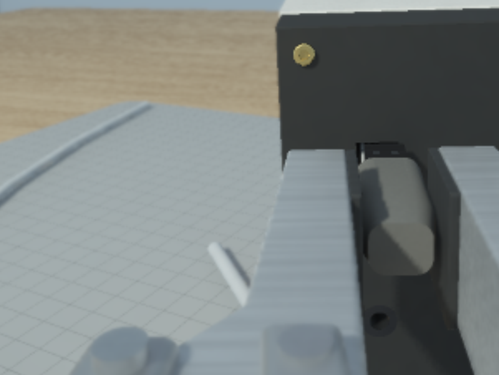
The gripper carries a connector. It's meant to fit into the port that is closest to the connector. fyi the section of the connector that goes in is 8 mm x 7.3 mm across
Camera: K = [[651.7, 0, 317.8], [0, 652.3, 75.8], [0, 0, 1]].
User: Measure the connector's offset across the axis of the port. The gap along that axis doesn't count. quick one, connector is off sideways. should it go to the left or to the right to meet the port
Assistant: to the left

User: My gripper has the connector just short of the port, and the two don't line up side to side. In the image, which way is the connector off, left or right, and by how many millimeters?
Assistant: Right, 1.2 mm

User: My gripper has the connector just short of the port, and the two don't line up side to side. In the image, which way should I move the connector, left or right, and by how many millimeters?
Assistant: Left, 1.2 mm
